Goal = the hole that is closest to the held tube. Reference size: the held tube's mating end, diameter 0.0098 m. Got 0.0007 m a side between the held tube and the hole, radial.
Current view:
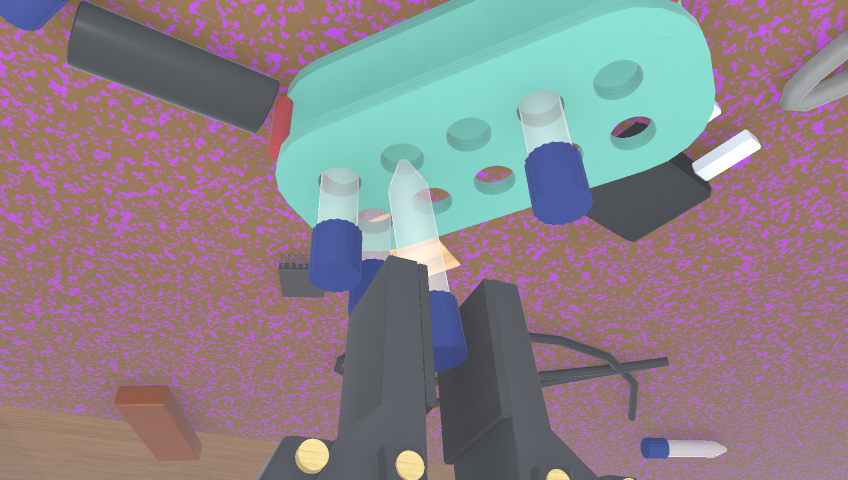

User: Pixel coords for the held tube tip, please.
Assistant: [403, 162]
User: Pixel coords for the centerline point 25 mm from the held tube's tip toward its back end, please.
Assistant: [417, 243]
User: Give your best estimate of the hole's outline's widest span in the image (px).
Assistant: 44
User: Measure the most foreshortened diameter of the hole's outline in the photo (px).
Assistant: 31
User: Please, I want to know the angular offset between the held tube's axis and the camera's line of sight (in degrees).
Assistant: 48
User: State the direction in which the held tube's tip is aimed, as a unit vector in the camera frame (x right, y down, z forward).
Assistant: [-0.15, -0.81, 0.57]
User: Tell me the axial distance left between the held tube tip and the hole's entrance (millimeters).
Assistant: 1.6
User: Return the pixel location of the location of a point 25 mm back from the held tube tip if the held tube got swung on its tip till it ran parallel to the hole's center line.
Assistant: [405, 241]
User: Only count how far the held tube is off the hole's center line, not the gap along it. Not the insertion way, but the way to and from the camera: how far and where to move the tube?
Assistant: 0.7 mm farther from the camera
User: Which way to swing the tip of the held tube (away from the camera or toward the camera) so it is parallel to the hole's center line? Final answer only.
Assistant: Away
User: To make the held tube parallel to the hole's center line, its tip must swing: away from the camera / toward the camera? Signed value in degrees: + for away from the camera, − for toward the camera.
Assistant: 3
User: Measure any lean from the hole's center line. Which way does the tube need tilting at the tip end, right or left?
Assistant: Right
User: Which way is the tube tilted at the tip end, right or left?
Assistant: Left
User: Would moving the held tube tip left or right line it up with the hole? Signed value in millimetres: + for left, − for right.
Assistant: 0.3
